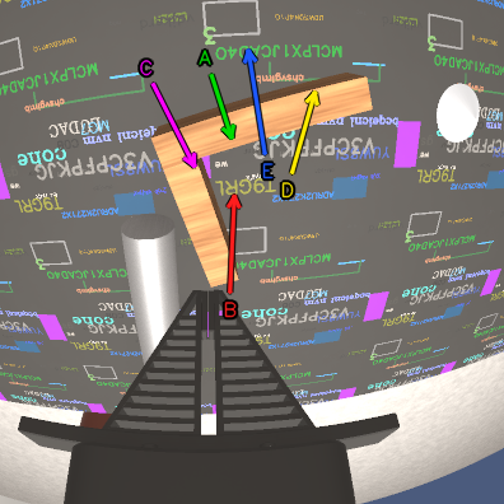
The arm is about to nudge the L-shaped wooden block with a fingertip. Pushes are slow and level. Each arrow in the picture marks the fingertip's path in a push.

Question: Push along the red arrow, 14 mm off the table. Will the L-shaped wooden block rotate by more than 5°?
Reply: No.

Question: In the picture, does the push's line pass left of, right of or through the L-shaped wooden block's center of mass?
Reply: Through it

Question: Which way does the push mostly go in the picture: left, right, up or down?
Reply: up

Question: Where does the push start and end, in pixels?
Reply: From (230, 291) to (234, 196)
